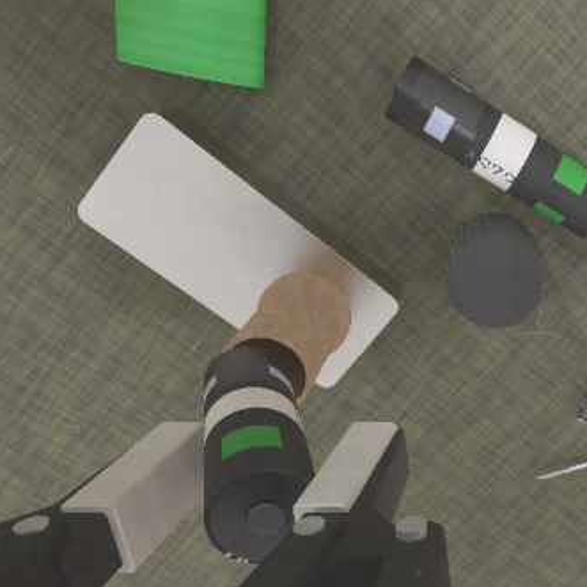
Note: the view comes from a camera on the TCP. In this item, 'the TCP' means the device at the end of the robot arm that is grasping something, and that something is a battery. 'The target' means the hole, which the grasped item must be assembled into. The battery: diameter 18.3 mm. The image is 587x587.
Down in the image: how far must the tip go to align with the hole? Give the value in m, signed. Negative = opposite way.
0.000

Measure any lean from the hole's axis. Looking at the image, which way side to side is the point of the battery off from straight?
Left

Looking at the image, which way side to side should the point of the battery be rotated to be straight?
Right

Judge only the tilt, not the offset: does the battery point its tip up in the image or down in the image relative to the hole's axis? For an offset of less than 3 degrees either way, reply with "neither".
neither

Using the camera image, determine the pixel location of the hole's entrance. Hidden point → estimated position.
(265, 374)

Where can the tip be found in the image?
(247, 383)

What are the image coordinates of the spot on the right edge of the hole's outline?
(305, 372)

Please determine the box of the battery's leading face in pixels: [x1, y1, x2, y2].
[203, 346, 289, 419]

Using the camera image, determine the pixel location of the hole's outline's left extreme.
(223, 376)

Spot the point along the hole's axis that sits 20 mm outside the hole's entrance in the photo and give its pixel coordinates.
(241, 409)

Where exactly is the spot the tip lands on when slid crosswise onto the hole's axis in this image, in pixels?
(259, 381)

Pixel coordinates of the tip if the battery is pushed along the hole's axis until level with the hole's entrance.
(252, 376)
